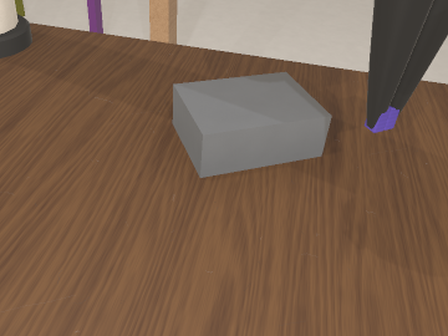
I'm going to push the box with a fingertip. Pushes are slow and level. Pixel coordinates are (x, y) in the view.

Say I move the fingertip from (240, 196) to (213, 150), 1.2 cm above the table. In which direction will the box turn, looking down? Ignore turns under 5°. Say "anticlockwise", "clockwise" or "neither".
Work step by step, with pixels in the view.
In the view, it goes mostly up.
The center of mass is at (247, 120). Projected to the push's height, it's at (246, 126).
The push's line passes left of the center of mass.
Pushing up, left of the center of mass, turns it clockwise.
Answer: clockwise
